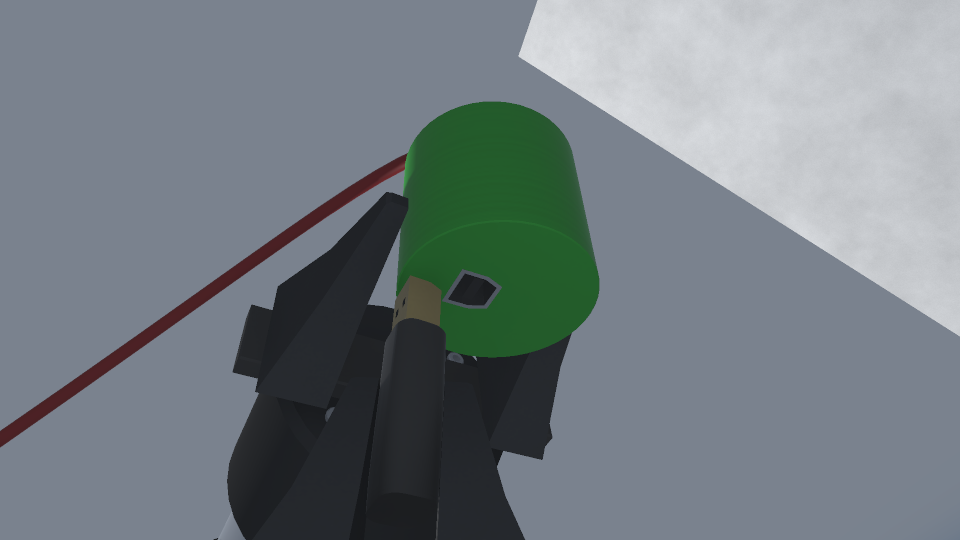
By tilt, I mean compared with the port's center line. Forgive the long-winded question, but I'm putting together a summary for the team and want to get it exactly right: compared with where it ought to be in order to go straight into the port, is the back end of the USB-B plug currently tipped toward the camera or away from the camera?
Toward
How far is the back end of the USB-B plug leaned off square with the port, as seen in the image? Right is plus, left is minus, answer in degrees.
-2°
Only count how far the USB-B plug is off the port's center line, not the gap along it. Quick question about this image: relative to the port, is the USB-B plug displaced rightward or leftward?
It's displaced leftward.
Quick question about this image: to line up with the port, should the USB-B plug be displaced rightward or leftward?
It should be displaced rightward.
